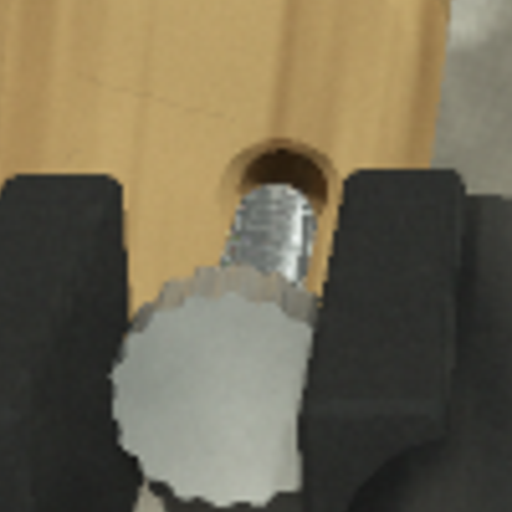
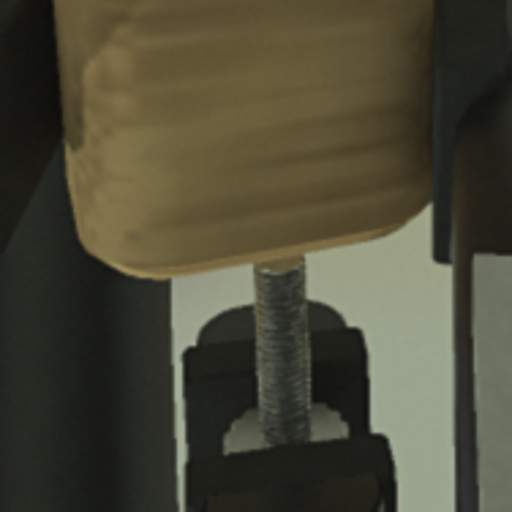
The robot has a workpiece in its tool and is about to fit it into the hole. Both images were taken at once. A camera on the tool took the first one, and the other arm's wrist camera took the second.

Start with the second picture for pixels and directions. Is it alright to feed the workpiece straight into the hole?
Yes. It's lined up and straight, so push it straight in.

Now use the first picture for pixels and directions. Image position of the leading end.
[276, 221]

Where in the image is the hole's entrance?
[281, 198]

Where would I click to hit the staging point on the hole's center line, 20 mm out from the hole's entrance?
[243, 345]

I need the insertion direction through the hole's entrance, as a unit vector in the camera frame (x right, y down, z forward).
[-0.01, -0.29, 0.96]

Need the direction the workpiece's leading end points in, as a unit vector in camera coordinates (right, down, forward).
[-0.01, -0.28, 0.96]

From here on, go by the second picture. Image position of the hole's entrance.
[277, 223]

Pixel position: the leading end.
[279, 257]

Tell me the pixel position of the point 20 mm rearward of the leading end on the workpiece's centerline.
[286, 444]

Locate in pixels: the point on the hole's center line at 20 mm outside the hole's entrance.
[285, 412]

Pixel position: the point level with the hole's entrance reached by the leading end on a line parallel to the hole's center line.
[277, 223]

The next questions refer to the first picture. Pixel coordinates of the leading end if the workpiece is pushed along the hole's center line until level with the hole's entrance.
[281, 198]
